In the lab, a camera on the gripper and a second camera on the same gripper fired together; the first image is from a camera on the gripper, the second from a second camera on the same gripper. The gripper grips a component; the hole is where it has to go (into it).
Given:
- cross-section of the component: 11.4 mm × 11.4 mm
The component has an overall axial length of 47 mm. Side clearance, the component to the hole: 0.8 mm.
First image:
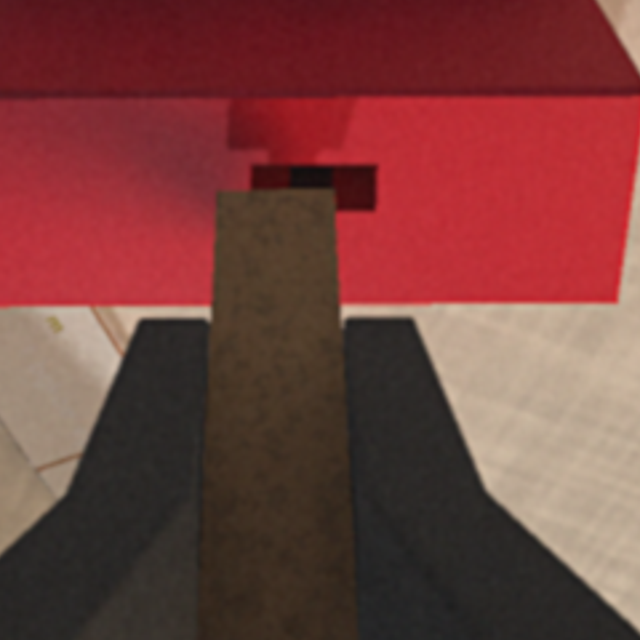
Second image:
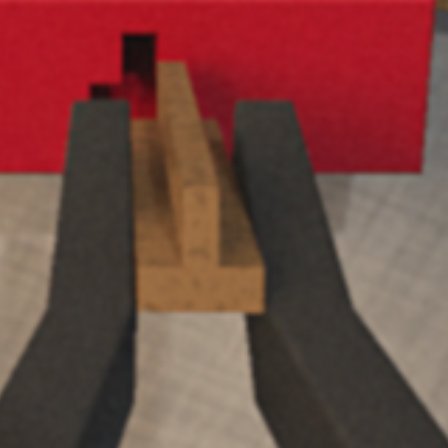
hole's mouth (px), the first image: (313, 218)
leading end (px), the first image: (275, 229)
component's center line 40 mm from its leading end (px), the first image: (277, 629)
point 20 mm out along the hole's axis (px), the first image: (319, 341)
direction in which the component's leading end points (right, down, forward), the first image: [-0.01, -0.66, 0.75]
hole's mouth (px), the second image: (139, 77)
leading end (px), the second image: (170, 106)
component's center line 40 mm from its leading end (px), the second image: (195, 223)
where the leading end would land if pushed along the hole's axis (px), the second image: (169, 88)
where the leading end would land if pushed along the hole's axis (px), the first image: (275, 206)
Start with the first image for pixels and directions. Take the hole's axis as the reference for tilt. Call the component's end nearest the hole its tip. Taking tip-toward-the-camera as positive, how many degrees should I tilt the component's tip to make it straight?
-15 degrees
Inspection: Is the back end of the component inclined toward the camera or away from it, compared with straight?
The back end is inclined 15° away from the camera.
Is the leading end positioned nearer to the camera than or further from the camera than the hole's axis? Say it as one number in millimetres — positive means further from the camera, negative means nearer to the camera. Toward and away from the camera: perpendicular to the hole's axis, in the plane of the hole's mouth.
-1.6
